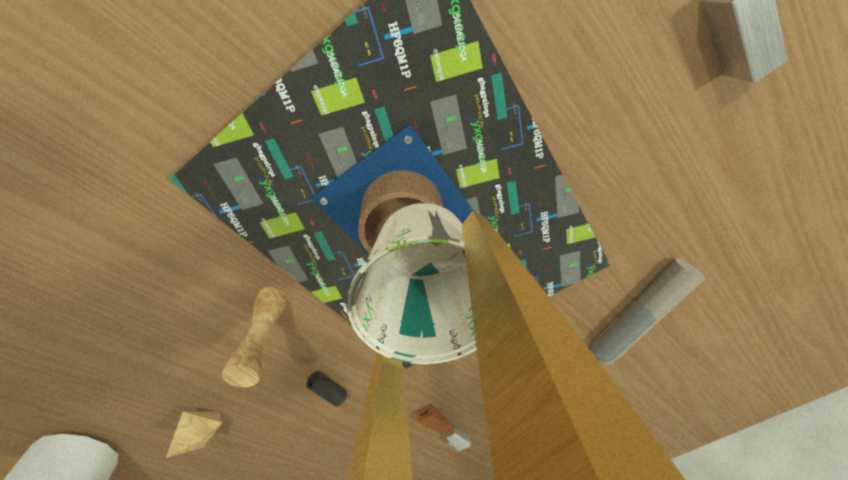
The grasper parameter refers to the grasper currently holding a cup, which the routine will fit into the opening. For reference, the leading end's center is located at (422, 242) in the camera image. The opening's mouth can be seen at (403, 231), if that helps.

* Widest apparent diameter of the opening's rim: 77 px
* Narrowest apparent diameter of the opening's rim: 64 px
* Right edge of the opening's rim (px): (441, 229)
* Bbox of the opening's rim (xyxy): [364, 197, 441, 261]
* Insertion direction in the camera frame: [-0.06, -0.56, 0.82]
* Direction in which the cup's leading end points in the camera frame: [-0.06, -0.51, 0.86]
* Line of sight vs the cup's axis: 31 degrees
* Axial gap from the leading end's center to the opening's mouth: 28 mm
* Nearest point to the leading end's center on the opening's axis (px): (403, 263)
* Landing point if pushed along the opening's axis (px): (419, 211)
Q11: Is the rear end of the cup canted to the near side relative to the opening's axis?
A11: Yes
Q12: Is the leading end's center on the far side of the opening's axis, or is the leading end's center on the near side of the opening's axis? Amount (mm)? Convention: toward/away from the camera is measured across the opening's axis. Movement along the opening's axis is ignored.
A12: 12 mm to the near side
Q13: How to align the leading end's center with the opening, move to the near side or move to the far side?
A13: Far side
